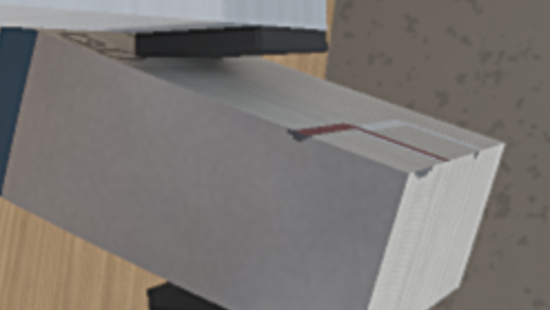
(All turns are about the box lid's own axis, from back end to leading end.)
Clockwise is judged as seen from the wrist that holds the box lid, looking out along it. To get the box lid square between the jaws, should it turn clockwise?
no
